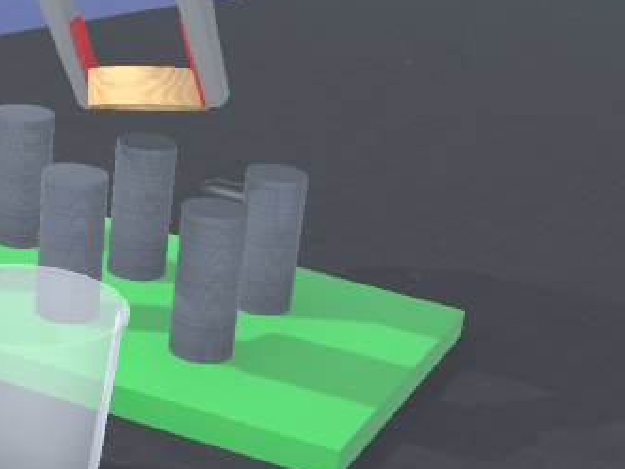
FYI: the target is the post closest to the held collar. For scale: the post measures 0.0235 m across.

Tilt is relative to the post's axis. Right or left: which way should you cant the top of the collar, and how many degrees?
Right, 5 degrees
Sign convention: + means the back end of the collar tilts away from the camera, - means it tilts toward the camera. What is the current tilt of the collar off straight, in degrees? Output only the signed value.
+18
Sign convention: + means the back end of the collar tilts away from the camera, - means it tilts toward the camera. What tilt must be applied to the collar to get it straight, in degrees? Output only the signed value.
-18
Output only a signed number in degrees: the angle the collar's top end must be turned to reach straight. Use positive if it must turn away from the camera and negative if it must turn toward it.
-18
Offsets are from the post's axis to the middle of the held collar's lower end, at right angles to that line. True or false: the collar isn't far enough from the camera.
True
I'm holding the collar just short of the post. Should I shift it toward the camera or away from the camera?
I should shift it away from the camera.
